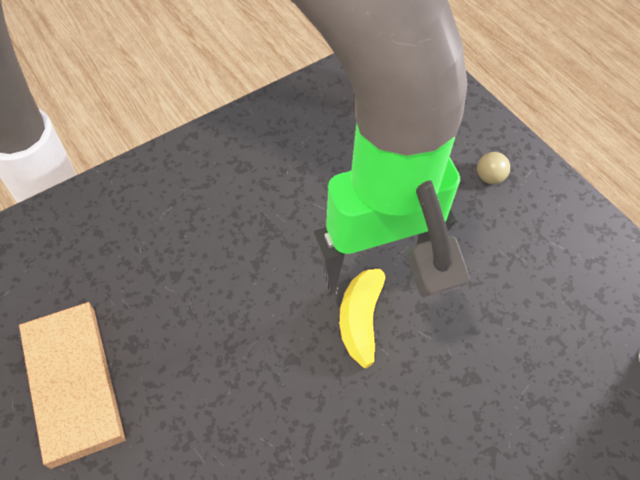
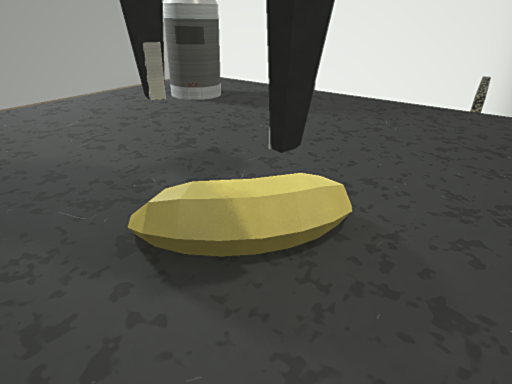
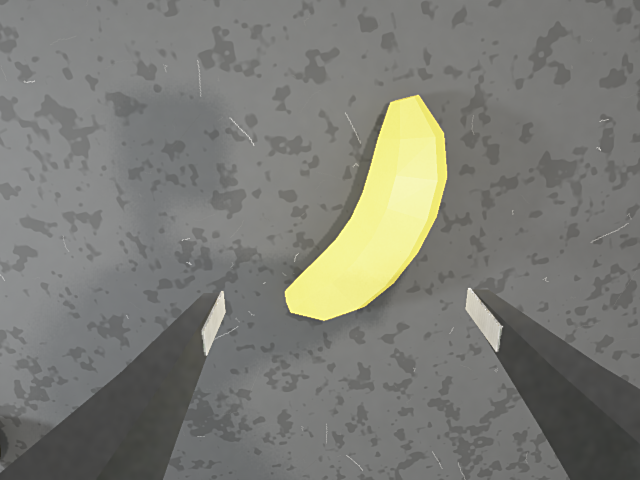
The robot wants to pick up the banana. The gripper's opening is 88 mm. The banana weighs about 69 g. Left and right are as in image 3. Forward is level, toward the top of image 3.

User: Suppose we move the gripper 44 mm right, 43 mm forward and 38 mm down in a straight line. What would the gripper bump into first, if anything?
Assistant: Nothing
